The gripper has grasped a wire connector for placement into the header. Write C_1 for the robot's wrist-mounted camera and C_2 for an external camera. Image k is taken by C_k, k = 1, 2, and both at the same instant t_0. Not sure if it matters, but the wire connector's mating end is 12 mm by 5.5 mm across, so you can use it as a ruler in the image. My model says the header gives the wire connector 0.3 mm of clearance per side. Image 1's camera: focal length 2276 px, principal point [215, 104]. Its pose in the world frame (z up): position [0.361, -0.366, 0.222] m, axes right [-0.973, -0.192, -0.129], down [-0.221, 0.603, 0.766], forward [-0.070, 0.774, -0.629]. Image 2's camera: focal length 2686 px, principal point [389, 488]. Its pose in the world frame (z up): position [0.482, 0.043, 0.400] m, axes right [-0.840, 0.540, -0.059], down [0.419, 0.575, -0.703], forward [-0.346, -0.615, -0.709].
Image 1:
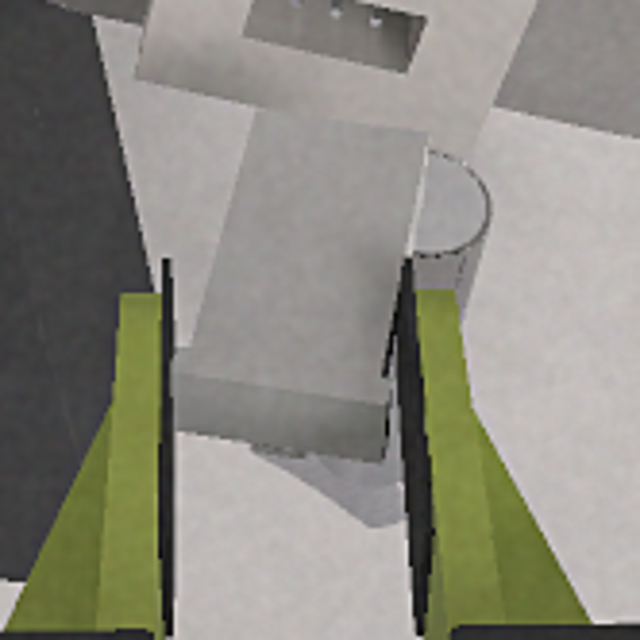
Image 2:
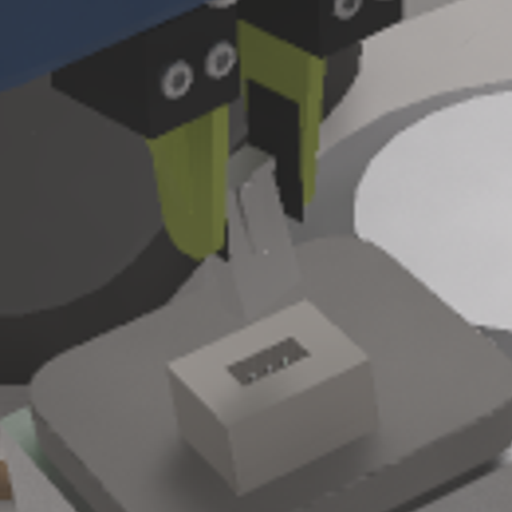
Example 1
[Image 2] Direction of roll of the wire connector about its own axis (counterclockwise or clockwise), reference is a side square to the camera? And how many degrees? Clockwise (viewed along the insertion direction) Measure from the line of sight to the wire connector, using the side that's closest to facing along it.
33 degrees counterclockwise
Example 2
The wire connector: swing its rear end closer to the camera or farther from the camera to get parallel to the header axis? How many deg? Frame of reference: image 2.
2 degrees farther
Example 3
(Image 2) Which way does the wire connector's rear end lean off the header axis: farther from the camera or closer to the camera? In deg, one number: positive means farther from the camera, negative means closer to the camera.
-2
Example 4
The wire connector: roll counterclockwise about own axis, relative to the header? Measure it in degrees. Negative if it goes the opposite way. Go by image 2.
13
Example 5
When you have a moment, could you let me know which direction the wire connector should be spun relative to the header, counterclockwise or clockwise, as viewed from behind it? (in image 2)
Clockwise
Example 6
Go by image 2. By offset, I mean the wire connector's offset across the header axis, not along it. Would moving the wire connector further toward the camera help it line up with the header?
Yes
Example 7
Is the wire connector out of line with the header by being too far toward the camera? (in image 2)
No
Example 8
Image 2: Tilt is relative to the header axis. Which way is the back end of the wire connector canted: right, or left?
It's canted left.
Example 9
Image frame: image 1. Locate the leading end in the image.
[341, 145]
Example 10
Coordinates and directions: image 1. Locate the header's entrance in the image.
[333, 27]
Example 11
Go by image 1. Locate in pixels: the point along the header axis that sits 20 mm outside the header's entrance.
[311, 233]
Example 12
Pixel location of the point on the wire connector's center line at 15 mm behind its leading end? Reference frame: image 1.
[303, 308]
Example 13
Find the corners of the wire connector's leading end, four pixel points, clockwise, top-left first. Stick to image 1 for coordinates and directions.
[257, 105], [430, 129], [425, 185], [256, 160]
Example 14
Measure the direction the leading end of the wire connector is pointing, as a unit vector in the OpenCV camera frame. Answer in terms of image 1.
[0.20, -0.69, 0.70]
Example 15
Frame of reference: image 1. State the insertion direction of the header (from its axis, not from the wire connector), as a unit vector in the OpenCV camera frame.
[0.11, -0.71, 0.69]
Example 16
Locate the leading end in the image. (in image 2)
[263, 296]
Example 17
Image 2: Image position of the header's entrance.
[267, 361]
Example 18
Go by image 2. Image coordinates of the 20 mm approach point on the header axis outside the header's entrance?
[250, 259]
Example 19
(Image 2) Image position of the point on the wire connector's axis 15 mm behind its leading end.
[241, 221]
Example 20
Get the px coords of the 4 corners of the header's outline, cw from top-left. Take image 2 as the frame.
[224, 368], [291, 336], [311, 354], [243, 387]
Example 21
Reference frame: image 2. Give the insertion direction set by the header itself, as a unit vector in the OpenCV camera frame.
[0.10, 0.75, 0.65]
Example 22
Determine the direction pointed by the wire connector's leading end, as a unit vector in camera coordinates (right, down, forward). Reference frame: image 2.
[0.18, 0.71, 0.68]
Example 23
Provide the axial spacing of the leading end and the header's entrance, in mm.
12
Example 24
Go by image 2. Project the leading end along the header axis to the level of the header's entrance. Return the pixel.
[273, 356]
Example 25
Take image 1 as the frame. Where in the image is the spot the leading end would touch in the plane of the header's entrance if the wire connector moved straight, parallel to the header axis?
[354, 26]
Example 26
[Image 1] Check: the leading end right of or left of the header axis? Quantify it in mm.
1 mm right
